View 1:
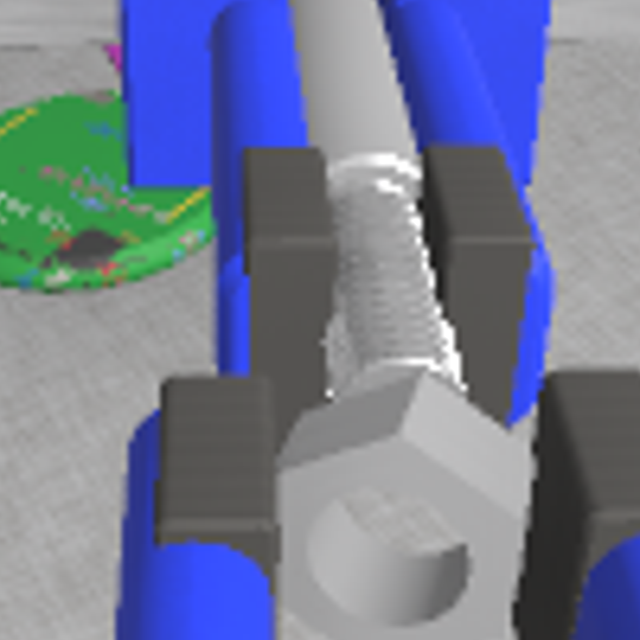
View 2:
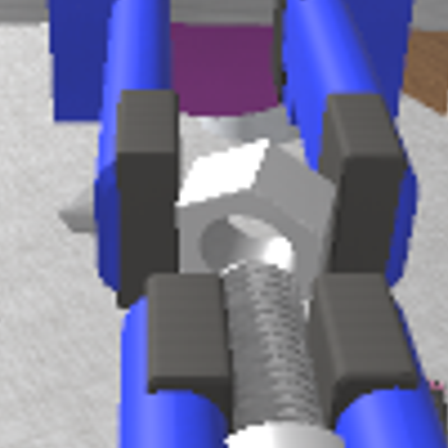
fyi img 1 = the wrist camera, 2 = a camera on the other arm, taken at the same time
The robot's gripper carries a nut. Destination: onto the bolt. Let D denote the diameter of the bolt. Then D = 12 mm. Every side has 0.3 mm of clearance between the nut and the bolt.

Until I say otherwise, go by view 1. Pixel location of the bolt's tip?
(400, 412)
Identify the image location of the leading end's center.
(413, 489)
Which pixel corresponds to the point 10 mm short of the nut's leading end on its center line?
(388, 558)
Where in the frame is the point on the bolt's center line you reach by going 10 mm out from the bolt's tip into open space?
(414, 491)
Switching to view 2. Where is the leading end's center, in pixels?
(246, 254)
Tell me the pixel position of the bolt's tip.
(252, 298)
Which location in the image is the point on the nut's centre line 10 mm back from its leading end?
(264, 205)
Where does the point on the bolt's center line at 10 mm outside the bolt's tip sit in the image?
(245, 253)
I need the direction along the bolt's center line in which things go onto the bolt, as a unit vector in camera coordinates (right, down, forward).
[0.00, 0.56, -0.83]
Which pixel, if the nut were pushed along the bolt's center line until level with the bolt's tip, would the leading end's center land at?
(252, 298)
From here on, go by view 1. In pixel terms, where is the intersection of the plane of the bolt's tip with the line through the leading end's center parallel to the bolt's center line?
(400, 412)
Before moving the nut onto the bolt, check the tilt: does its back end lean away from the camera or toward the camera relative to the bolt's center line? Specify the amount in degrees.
toward, 14°
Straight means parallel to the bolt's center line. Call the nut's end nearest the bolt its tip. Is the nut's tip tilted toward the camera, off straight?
No.
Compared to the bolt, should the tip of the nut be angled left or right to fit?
Left.
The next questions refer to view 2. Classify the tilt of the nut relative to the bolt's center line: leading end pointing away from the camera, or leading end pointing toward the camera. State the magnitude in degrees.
away, 7°
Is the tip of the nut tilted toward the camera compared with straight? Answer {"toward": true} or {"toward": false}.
{"toward": false}
